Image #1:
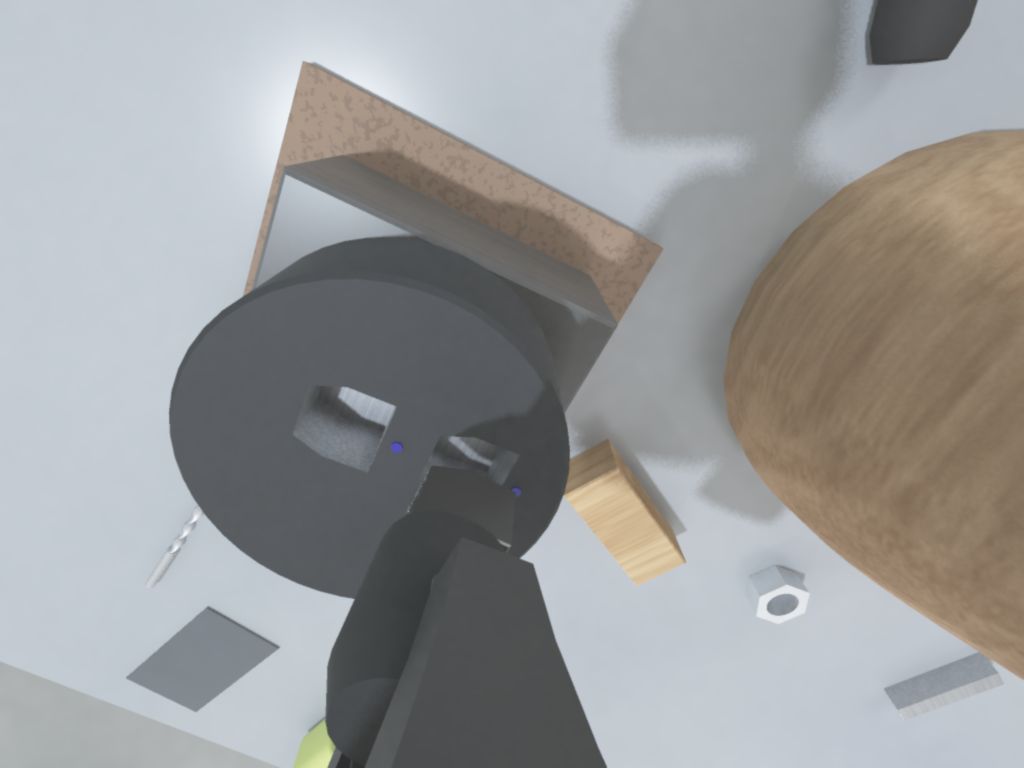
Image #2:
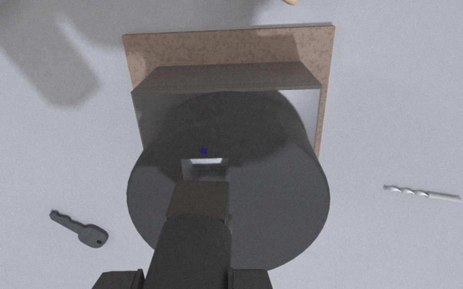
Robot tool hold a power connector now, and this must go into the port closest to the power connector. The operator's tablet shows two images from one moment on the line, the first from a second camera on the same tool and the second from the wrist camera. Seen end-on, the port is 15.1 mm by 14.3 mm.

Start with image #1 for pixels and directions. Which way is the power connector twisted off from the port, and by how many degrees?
Clockwise, 2°
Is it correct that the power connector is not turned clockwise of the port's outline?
No
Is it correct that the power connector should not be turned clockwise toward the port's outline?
Yes
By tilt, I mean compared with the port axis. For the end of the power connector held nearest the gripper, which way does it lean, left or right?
left
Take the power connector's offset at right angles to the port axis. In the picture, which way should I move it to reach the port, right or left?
right
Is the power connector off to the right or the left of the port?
It's off to the left.
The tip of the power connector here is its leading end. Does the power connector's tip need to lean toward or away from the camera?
It needs to lean toward the camera.
